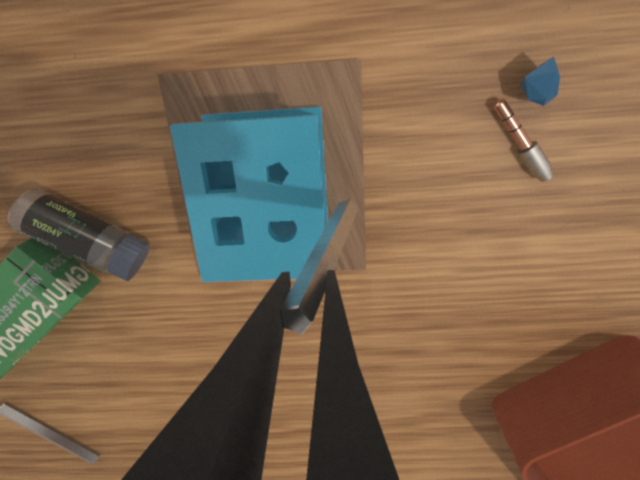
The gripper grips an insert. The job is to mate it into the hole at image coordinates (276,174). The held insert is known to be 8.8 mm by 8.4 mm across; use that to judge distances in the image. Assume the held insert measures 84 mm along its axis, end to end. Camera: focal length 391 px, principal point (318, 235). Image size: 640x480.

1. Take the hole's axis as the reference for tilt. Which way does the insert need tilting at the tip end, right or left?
Left
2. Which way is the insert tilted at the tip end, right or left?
Right
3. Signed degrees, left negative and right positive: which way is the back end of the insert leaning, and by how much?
-10°
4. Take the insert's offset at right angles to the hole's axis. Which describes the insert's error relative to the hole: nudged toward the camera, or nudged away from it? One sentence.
It's nudged away from the camera.
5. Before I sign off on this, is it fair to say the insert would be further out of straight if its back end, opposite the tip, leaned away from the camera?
Yes
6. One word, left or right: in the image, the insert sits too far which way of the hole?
right
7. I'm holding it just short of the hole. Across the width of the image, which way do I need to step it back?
To the left.
